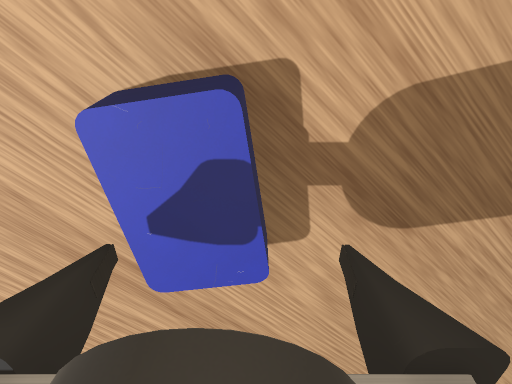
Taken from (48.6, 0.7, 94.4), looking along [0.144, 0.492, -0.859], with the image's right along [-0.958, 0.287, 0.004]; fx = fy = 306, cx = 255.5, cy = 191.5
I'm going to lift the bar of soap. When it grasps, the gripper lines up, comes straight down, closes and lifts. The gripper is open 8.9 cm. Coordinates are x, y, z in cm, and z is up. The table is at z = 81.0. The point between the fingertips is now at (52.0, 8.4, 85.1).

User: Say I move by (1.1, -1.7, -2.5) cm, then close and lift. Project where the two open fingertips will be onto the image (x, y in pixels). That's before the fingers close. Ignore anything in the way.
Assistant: (96, 191) and (296, 192)

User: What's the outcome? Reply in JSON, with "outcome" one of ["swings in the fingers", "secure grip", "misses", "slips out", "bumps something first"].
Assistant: {"outcome": "secure grip"}

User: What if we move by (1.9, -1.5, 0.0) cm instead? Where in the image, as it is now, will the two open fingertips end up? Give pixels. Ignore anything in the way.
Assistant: (51, 233) and (285, 233)

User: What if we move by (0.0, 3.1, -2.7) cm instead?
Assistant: (166, 260) and (336, 260)

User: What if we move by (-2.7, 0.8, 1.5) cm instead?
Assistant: (179, 278) and (429, 279)

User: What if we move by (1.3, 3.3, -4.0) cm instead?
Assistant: (152, 251) and (308, 252)

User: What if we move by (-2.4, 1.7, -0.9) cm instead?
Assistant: (193, 254) and (395, 254)

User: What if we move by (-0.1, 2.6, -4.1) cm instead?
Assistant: (171, 235) and (331, 235)
